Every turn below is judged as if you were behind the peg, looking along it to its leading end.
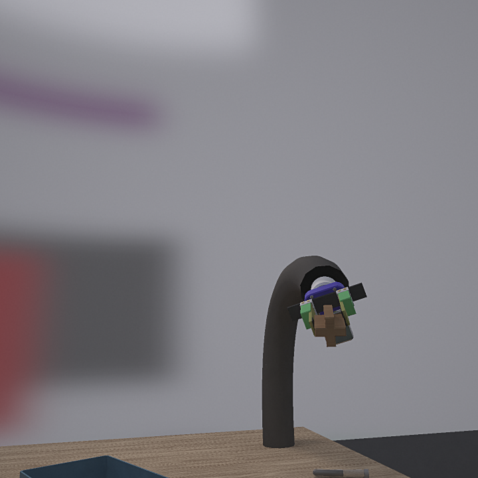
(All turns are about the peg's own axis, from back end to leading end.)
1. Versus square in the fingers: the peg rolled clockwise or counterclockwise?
counterclockwise

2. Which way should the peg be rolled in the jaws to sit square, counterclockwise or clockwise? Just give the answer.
clockwise
